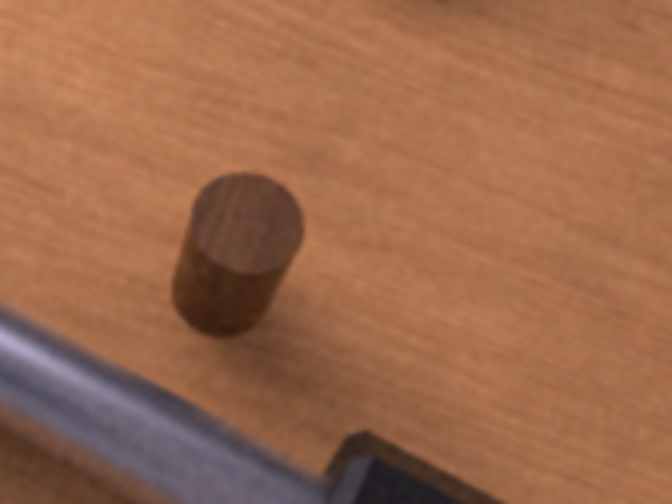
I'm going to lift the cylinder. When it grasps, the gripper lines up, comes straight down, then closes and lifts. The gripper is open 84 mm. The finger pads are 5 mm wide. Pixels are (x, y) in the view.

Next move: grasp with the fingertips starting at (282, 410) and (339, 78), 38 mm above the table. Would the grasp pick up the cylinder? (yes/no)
no
